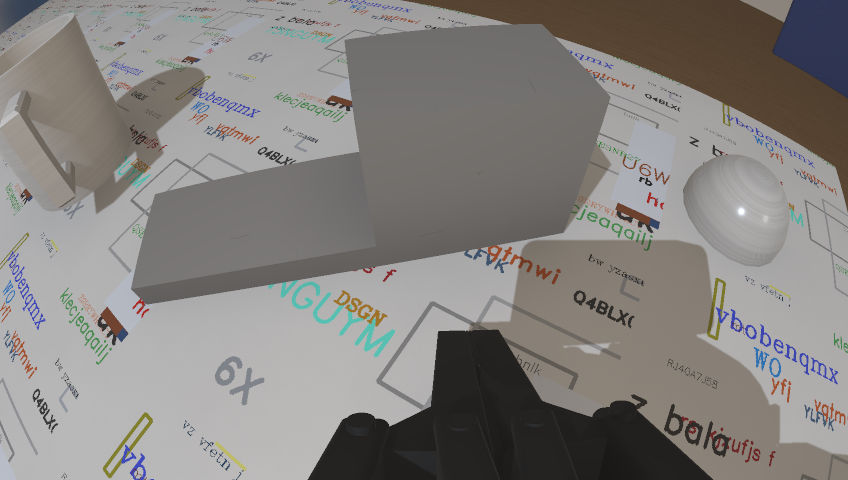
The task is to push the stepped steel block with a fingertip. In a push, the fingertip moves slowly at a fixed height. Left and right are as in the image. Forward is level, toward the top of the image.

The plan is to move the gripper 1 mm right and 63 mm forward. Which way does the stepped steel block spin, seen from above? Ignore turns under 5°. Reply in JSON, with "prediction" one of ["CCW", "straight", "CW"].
{"prediction": "CCW"}
